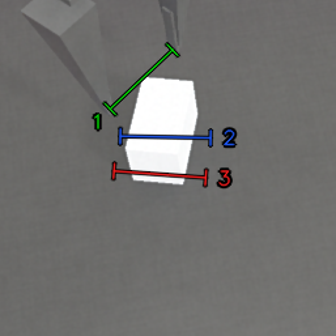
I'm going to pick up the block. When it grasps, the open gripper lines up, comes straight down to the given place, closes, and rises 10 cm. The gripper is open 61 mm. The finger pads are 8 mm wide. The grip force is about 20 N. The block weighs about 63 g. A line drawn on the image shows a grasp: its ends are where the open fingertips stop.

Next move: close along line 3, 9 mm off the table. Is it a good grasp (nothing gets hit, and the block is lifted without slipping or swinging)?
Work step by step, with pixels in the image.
Open fingertips: [113, 171] and [205, 177]
Way in: clear.
The fingers overlap it by 27 mm from their tips.
Width at the pads: 32 mm
Once gripped, the pads press on it head-on.
Weight: about 63 g
Center of mass: [163, 130], 28 mm horizontally from the middle of where it's gripped
The pads can hold that.
Answer: Yes
